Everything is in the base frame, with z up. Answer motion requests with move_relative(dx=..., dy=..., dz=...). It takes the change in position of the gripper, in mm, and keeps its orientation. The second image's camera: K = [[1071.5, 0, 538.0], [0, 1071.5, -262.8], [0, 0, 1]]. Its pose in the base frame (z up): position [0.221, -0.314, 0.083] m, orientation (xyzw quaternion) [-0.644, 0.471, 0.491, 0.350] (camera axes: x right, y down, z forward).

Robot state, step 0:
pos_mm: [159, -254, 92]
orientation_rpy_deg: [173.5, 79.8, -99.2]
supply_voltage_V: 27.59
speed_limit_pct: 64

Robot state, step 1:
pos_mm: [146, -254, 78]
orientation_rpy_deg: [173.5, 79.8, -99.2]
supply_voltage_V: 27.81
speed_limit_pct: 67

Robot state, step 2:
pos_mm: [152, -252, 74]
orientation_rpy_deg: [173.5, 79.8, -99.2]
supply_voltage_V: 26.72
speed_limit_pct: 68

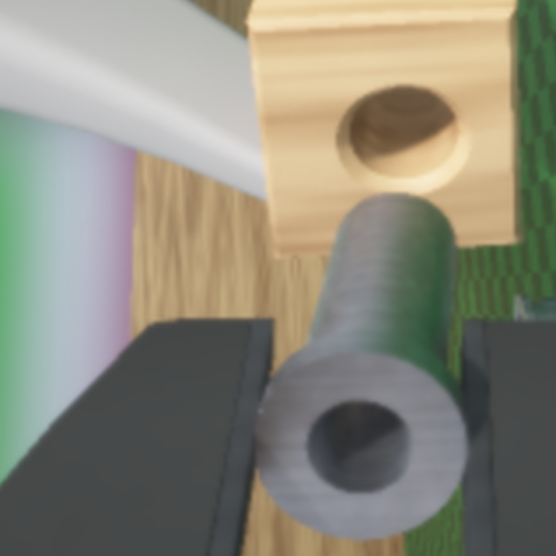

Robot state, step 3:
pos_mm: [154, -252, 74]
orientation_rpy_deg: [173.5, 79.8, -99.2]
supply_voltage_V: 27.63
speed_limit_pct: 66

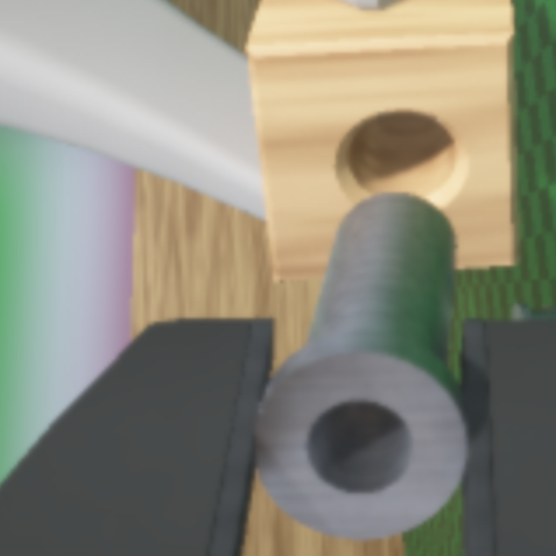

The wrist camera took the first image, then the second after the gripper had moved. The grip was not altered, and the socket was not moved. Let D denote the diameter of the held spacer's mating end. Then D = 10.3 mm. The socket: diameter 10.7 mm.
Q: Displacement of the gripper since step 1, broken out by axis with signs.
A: [8, 2, -4]

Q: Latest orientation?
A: [173.5, 79.8, -99.2]

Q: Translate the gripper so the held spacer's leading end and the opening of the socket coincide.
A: move_relative(dx=-4, dy=14, dz=-3)
